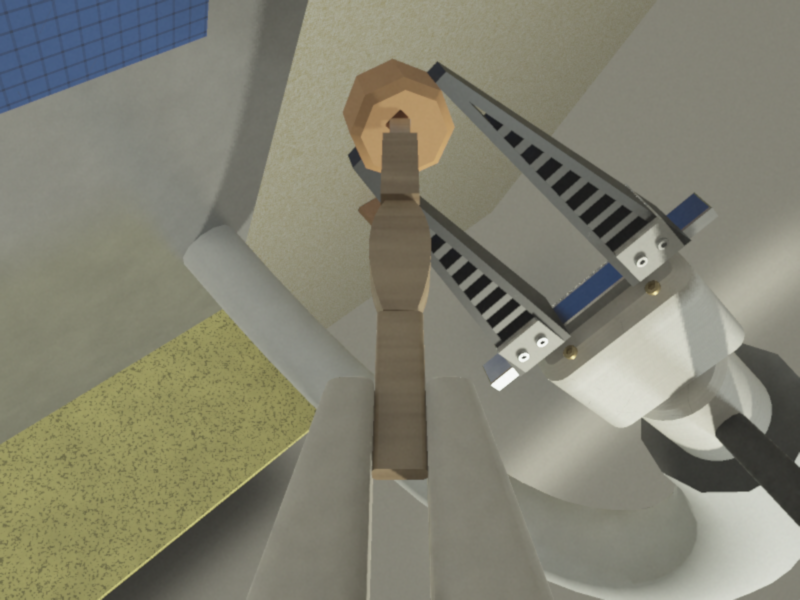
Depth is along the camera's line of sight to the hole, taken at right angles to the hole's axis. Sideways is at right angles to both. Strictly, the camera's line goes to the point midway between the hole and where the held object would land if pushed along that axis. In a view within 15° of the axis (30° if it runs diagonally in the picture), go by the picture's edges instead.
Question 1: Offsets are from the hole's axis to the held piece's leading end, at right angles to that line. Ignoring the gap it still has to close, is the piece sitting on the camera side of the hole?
Yes

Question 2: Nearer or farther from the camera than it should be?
nearer

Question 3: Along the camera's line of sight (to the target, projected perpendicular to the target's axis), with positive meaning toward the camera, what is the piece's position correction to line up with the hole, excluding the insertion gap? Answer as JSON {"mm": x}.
{"mm": -1.0}

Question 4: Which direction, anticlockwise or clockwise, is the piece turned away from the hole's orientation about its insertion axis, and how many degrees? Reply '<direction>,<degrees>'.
clockwise,43

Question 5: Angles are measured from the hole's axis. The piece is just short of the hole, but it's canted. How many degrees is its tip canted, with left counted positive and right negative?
-14°

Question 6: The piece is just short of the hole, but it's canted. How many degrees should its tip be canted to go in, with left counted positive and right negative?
+14°

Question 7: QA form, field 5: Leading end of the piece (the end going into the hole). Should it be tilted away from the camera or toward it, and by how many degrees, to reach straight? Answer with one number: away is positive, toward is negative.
4°
